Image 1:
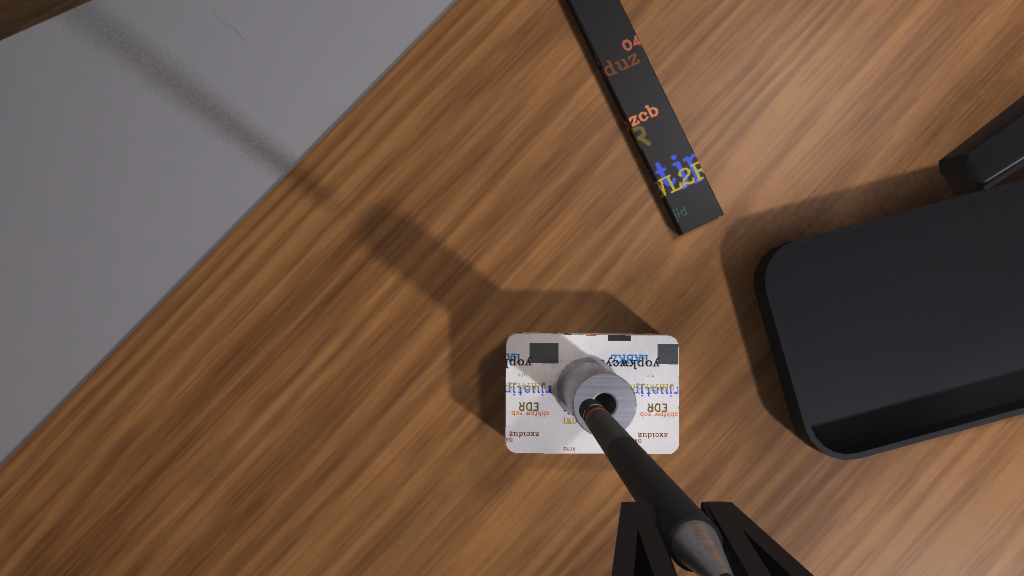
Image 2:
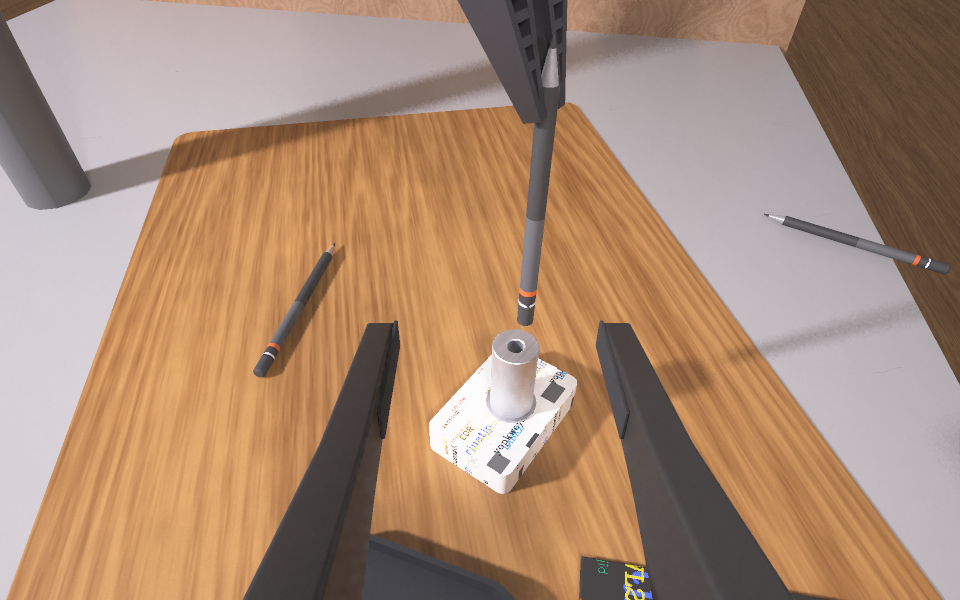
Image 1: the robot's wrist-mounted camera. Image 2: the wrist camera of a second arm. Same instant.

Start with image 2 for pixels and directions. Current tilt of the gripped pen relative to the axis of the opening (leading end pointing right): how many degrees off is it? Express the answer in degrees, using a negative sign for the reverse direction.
0

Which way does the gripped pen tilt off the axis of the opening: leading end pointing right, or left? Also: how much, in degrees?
0°

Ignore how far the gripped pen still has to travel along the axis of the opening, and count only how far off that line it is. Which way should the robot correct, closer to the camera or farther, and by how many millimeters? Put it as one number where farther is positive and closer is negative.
-6 mm

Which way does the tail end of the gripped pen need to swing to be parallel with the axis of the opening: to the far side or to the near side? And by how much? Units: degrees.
0°

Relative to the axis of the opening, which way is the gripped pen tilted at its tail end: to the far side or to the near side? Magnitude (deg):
0°
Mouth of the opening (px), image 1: (604, 404)
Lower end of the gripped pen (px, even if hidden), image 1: (590, 409)
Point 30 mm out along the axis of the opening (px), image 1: (621, 421)
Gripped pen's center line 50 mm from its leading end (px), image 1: (617, 444)
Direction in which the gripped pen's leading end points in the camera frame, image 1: [0.00, 0.04, 1.00]
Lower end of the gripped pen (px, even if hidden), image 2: (524, 321)
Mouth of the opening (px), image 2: (515, 345)
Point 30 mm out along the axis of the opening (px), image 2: (519, 299)
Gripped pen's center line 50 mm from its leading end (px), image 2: (533, 234)
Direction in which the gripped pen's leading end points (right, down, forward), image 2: [-0.01, 0.72, 0.70]
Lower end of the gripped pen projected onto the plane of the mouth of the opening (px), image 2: (523, 337)
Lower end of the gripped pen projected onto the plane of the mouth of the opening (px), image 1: (585, 404)
